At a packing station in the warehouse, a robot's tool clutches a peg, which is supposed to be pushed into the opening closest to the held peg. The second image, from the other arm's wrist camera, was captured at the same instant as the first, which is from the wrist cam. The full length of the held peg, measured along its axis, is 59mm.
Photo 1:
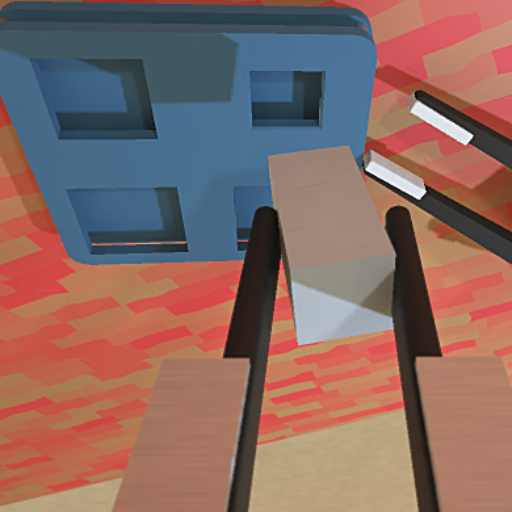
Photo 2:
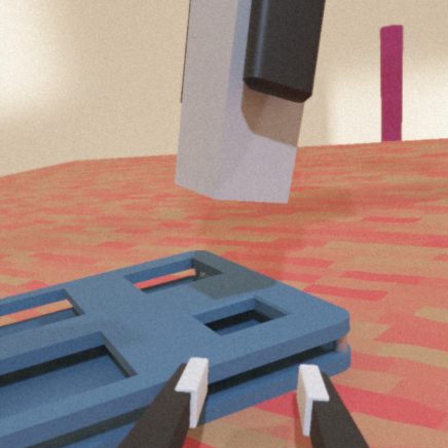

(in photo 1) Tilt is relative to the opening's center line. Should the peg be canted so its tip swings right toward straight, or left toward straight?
Right
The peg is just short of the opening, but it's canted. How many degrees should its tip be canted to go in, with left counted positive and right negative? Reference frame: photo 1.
-6.0°
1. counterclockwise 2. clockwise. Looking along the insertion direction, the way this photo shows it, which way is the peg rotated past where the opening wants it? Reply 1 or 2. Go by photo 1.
1
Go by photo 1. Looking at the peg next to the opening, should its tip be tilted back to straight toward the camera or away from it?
Its tip should be tilted back toward the camera.
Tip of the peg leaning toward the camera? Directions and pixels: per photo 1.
No
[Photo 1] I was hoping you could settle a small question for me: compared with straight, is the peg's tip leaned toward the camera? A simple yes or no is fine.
No
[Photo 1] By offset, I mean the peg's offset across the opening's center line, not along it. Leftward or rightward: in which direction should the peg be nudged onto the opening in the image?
Leftward
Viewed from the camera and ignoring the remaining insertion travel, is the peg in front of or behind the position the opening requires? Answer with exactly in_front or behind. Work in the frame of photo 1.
behind
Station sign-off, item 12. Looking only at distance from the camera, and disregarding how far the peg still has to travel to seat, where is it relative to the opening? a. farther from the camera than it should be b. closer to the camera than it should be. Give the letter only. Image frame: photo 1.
a
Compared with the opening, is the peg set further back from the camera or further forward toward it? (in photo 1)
Further back
